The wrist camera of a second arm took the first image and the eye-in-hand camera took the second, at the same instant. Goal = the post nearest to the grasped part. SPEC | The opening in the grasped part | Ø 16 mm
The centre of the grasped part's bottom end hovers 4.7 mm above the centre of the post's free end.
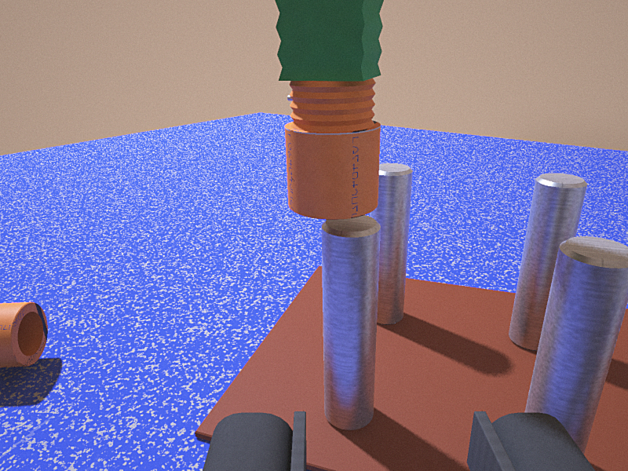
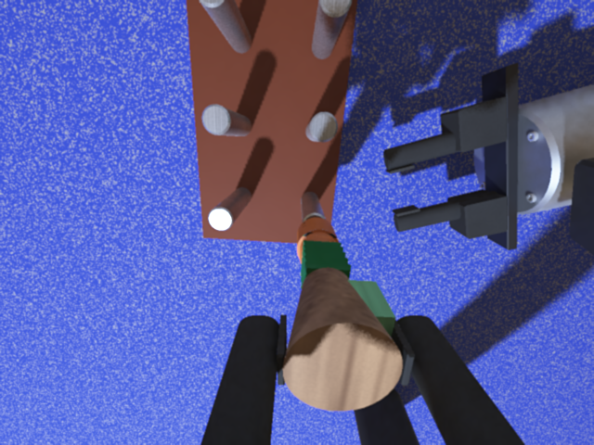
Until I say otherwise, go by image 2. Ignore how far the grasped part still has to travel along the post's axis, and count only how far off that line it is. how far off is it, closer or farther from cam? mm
farther, 4.7 mm
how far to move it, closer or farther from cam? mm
closer, 4.7 mm
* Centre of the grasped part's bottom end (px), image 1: (332, 204)
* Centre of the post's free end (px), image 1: (350, 222)
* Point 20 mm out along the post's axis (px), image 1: (351, 145)
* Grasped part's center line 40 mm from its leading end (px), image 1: (331, 35)
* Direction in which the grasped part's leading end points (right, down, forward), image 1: [0.02, 0.92, 0.39]
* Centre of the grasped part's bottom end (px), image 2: (315, 235)
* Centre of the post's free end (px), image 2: (314, 225)
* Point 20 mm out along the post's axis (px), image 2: (317, 237)
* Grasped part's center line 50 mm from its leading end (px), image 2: (324, 281)
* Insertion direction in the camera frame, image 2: [0.00, -0.33, 0.94]
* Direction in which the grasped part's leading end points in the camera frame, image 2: [0.00, -0.33, 0.94]
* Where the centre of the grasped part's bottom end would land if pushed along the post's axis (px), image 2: (315, 232)
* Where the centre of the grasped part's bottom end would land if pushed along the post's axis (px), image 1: (332, 221)
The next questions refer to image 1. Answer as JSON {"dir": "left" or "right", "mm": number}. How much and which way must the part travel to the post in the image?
{"dir": "right", "mm": 4.7}
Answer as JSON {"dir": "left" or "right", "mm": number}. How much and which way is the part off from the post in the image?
{"dir": "left", "mm": 4.7}
